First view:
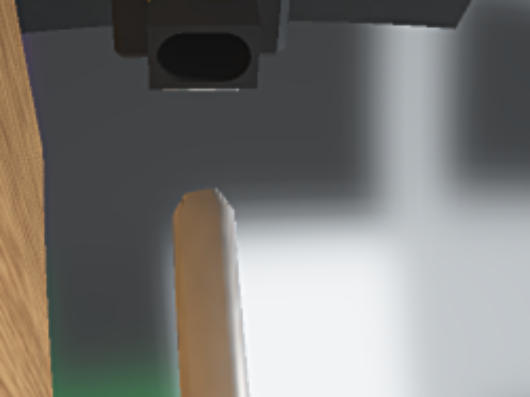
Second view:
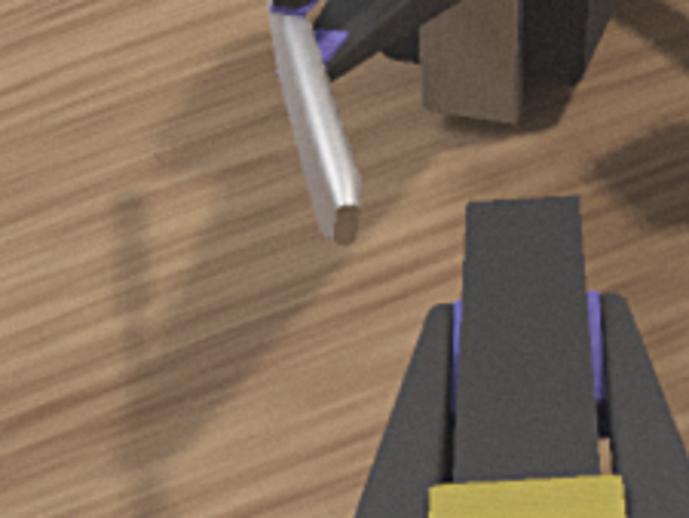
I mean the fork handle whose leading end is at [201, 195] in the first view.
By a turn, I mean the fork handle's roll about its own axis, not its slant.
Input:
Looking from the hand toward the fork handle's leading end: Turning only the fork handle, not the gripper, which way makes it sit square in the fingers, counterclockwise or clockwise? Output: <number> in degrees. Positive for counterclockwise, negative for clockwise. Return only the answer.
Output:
-10

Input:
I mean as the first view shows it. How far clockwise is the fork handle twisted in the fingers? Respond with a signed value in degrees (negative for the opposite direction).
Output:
-10

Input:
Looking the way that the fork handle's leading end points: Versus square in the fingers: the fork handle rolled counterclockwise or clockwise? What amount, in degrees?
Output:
10° counterclockwise

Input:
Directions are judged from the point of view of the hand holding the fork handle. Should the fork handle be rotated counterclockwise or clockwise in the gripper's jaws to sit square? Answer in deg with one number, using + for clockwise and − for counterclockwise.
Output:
10
